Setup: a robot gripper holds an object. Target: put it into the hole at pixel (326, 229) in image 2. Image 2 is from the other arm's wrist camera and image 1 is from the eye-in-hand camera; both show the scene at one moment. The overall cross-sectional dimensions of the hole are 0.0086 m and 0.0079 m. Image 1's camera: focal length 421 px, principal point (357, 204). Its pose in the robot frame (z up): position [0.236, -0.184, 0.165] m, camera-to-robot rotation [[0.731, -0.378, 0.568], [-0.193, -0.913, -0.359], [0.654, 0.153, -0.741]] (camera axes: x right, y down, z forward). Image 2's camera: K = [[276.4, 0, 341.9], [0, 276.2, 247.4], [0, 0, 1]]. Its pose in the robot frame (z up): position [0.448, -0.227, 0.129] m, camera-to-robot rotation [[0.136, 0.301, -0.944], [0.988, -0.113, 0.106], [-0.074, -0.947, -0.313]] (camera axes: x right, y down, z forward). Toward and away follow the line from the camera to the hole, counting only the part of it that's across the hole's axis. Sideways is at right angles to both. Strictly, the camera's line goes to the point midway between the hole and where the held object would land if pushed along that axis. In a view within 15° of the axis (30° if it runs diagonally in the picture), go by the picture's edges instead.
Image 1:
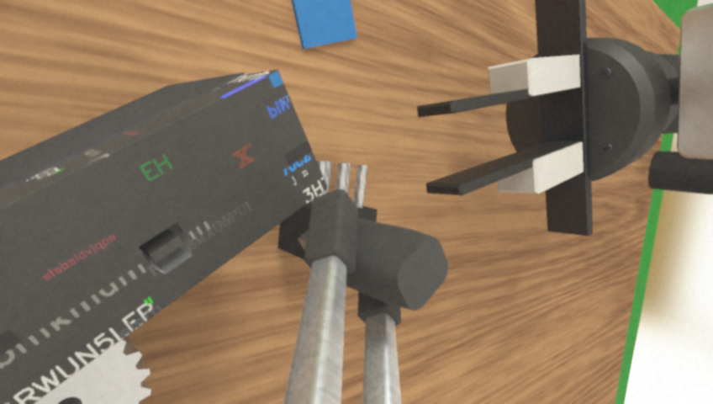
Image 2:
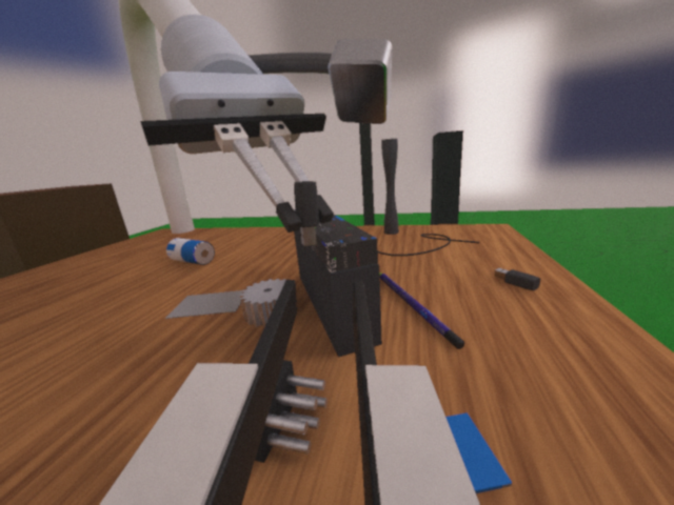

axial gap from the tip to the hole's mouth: 0 mm
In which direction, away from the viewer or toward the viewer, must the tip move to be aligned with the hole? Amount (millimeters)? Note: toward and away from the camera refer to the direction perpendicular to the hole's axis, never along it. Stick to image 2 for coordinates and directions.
33 mm away
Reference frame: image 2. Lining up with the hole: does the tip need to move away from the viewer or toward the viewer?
away
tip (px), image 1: (315, 240)
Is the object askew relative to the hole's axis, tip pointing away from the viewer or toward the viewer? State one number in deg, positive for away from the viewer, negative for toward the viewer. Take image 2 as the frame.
-1
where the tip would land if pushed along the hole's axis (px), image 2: (308, 244)
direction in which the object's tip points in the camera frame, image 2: [0.02, 0.95, 0.30]
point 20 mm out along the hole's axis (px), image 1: (207, 278)
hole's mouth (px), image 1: (168, 250)
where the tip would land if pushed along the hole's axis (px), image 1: (314, 239)
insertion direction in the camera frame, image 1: [-0.65, -0.15, 0.74]
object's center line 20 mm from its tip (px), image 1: (365, 255)
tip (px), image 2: (308, 244)
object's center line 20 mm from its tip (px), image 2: (306, 211)
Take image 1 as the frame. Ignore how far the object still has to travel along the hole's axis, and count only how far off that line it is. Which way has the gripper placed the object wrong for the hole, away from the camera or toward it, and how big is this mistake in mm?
Away from the camera, 32 mm.
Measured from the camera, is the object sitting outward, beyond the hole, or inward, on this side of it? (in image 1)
Outward
